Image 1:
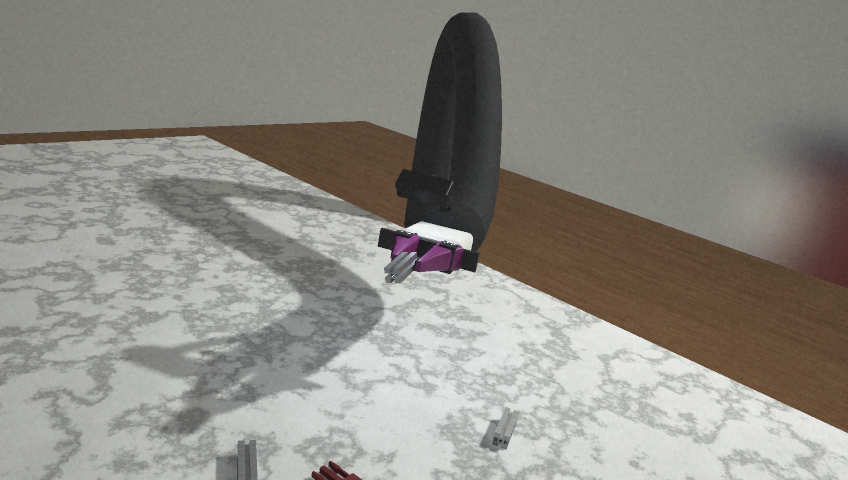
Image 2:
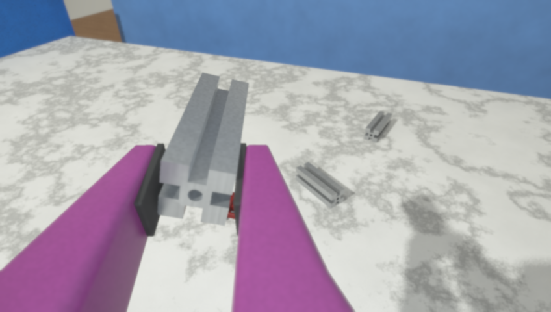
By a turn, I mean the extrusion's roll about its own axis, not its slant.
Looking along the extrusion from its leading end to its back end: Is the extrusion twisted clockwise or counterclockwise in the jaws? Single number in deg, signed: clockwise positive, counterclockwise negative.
-13

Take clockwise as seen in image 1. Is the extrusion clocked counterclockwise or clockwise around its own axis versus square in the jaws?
Counterclockwise

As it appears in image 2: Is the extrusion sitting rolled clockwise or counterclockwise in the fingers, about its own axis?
Clockwise

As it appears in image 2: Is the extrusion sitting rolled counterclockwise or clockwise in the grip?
Clockwise
